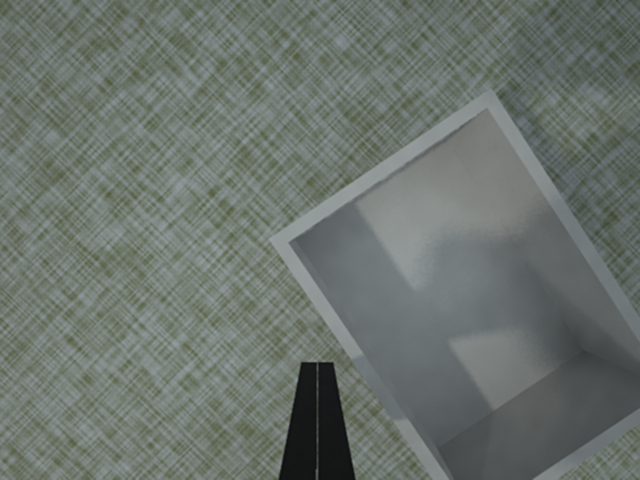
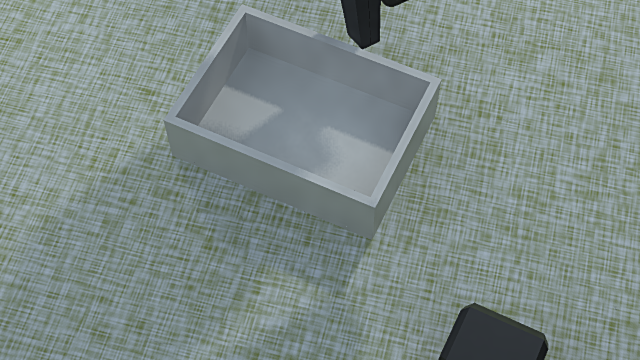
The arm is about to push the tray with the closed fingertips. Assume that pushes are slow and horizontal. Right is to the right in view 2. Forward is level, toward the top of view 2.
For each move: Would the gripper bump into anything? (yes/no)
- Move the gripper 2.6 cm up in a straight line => no
